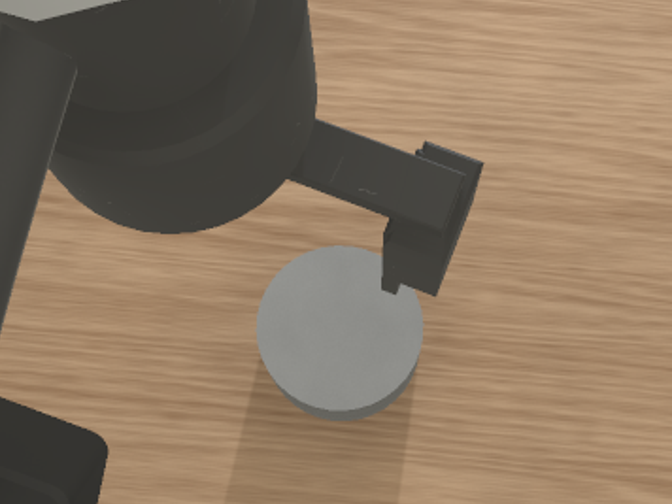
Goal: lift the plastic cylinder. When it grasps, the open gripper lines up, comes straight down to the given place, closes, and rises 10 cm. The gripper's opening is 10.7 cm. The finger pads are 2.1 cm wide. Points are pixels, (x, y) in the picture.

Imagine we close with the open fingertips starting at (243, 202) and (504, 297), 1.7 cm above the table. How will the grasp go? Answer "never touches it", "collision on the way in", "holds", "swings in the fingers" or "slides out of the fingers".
slides out of the fingers
